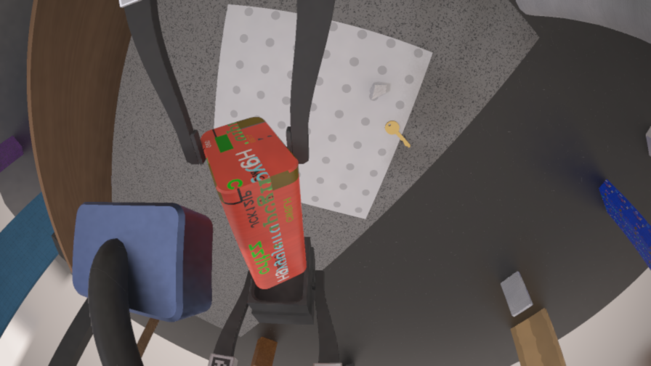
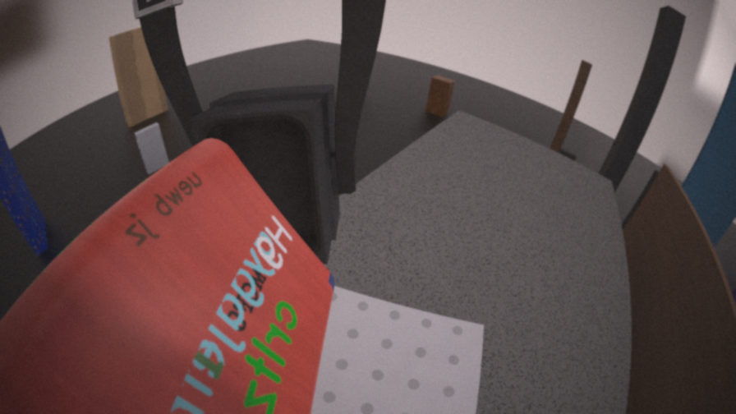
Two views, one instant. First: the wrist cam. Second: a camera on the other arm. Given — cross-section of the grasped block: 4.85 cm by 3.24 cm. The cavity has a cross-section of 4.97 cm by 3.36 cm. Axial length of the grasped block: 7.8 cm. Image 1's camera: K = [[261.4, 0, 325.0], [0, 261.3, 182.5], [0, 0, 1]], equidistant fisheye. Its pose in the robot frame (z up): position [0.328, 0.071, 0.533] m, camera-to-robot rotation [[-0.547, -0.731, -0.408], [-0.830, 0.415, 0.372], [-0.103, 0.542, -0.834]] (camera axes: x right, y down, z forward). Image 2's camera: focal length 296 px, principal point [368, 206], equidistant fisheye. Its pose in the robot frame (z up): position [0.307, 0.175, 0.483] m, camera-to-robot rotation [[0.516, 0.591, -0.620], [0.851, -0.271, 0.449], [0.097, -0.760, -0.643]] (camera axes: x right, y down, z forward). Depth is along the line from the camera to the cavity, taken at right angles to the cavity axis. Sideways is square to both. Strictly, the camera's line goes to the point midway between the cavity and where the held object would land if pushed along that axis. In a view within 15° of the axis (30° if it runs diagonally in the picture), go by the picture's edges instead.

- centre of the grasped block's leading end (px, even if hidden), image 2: [238, 241]
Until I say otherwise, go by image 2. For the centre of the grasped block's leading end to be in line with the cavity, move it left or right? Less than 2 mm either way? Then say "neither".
neither
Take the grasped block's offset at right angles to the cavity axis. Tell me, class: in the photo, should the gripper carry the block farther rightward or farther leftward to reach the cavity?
It should carry it farther leftward.
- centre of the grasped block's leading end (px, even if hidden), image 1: [268, 250]
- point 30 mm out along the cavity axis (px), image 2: [224, 258]
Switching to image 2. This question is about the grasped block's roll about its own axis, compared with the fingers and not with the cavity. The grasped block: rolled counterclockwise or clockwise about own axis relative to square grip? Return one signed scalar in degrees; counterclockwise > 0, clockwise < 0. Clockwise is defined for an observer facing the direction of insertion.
31
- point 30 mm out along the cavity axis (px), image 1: [271, 244]
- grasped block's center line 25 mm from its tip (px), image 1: [262, 226]
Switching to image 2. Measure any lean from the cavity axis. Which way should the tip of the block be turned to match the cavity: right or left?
Left
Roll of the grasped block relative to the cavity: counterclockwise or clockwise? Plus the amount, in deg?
31 deg counterclockwise
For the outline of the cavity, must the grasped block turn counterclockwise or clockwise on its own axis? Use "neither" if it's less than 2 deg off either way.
clockwise
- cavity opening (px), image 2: [260, 197]
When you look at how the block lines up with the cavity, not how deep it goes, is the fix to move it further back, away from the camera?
Yes
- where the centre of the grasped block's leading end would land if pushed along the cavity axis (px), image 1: [276, 270]
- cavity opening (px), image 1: [280, 268]
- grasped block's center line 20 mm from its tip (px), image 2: [202, 300]
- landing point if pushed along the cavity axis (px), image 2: [266, 192]
